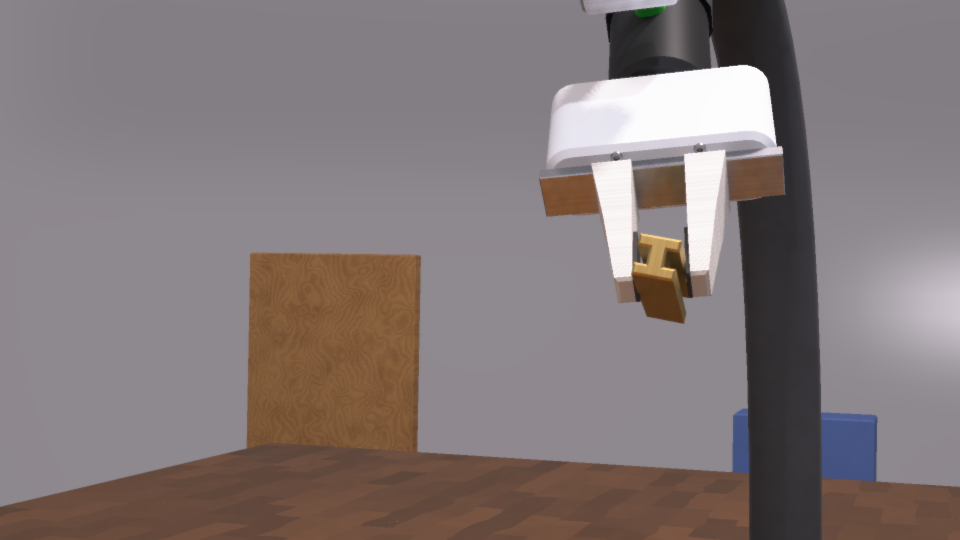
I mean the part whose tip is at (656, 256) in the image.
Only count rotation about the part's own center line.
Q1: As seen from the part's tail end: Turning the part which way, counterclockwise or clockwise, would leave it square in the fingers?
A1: clockwise
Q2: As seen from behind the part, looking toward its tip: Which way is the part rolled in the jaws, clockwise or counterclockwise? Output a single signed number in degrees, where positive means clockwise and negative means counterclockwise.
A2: -16
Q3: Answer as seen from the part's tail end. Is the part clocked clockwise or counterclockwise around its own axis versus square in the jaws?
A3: counterclockwise
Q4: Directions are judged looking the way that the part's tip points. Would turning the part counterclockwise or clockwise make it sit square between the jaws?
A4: clockwise
